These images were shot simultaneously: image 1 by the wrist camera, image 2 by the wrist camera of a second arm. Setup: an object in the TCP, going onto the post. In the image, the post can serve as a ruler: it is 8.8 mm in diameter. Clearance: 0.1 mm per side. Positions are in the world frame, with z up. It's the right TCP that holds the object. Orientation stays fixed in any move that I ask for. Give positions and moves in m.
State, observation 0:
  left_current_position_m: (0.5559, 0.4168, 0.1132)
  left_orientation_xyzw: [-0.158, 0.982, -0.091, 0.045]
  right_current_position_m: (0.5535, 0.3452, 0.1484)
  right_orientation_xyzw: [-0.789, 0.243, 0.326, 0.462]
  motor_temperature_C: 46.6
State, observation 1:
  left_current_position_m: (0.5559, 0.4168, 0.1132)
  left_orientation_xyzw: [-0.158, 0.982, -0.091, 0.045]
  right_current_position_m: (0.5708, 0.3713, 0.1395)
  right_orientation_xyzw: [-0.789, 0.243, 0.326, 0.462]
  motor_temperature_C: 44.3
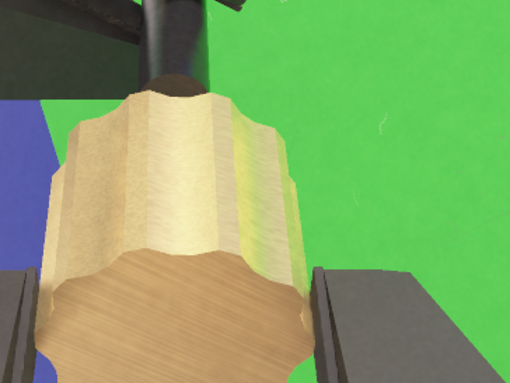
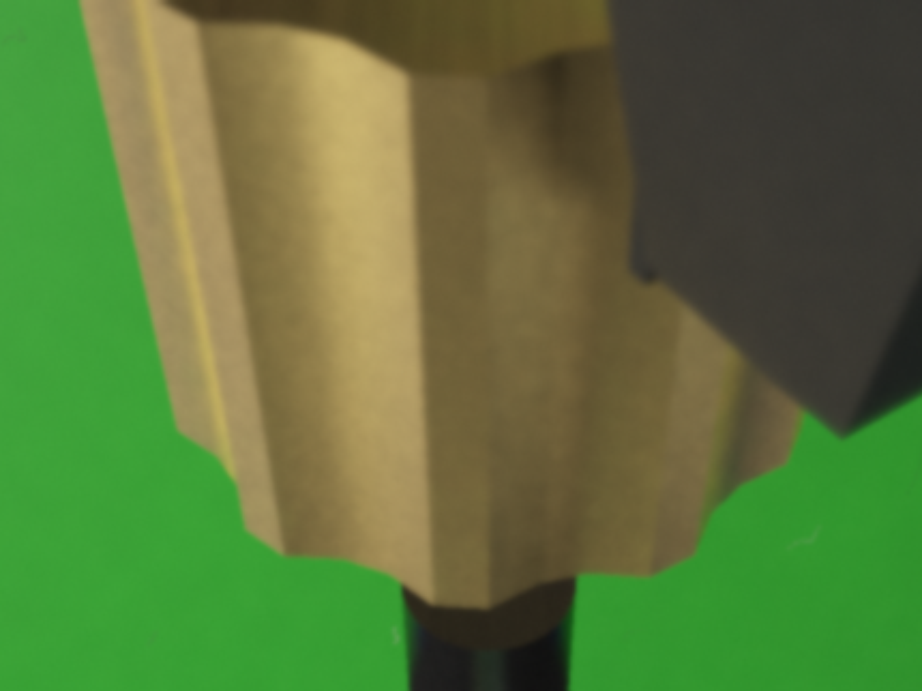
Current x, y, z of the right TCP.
(0.5708, 0.3713, 0.1395)
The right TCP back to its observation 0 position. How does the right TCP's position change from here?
(-0.0173, -0.0261, 0.0089)
